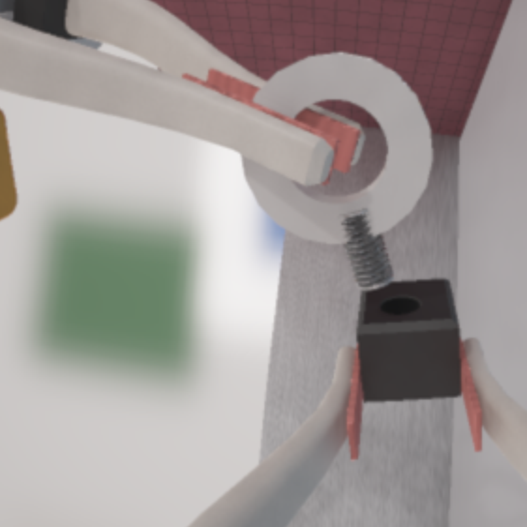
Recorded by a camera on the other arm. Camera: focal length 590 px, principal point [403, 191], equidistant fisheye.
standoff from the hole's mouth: 9.5 mm
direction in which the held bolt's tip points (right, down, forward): [0.26, 0.93, 0.28]
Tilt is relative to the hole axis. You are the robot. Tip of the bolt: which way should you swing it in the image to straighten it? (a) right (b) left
b
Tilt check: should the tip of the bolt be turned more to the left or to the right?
left
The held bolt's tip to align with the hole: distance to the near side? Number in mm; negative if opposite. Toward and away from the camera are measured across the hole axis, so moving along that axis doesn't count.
-7.7
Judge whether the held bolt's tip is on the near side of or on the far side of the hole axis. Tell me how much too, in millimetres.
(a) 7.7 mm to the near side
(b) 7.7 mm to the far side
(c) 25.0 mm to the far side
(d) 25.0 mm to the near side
a
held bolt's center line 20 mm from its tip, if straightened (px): [367, 183]
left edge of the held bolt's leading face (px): [357, 286]
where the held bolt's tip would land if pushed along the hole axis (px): [379, 323]
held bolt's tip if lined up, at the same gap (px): [397, 264]
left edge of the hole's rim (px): [380, 306]
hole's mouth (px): [400, 304]
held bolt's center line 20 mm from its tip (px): [347, 187]
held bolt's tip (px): [375, 281]
